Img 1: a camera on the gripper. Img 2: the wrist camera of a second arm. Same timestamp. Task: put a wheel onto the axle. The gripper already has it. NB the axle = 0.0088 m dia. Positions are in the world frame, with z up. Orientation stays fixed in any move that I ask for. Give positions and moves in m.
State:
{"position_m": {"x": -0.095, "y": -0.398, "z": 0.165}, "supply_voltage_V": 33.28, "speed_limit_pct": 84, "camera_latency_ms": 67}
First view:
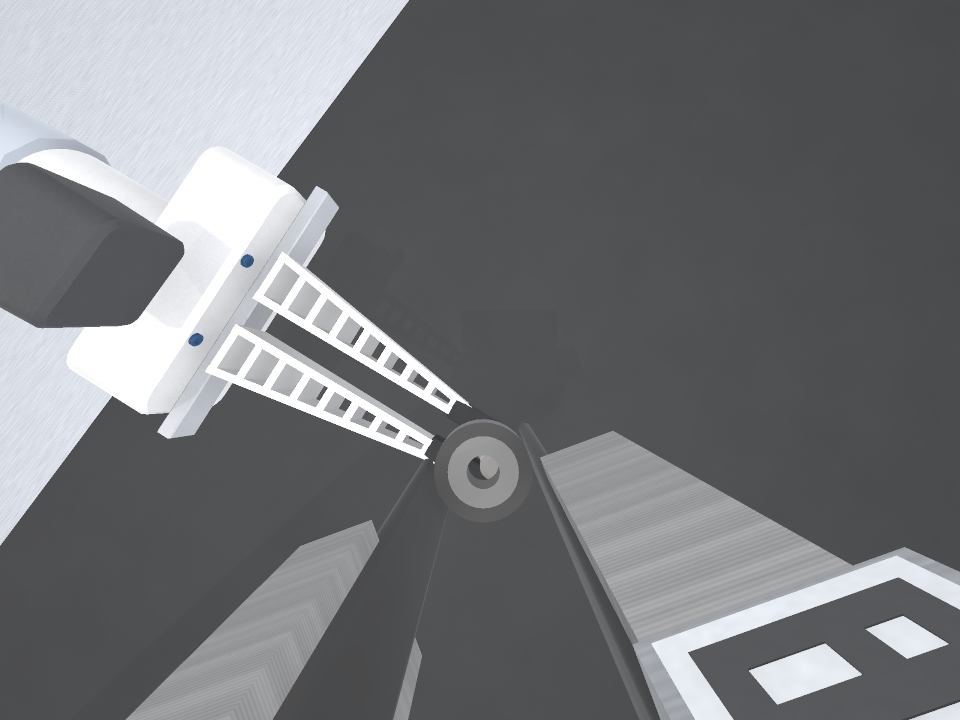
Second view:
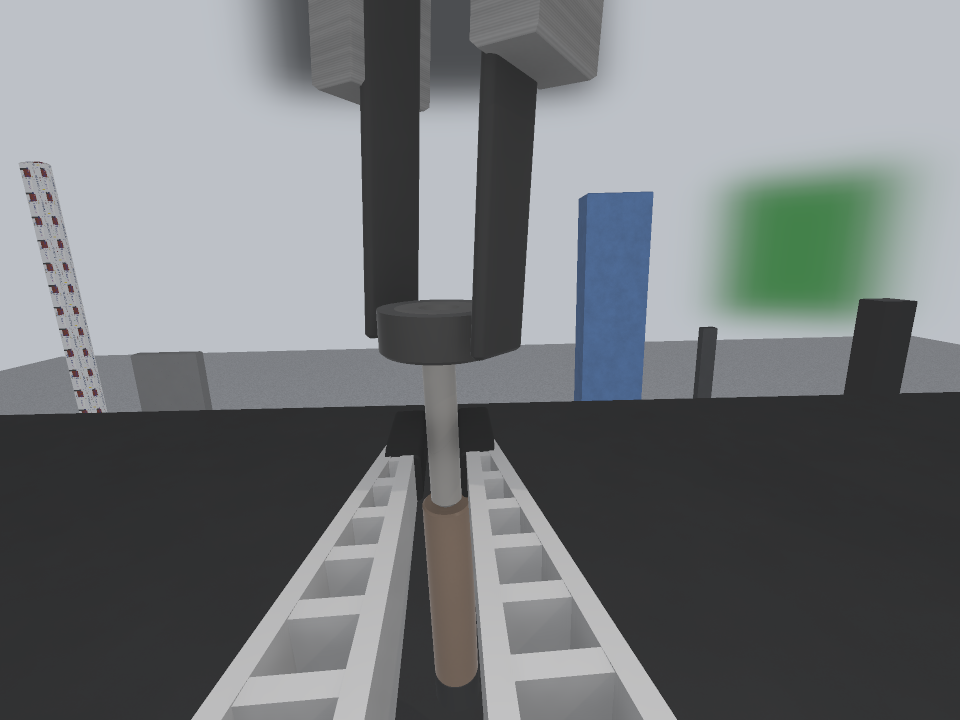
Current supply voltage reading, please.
33.28 V
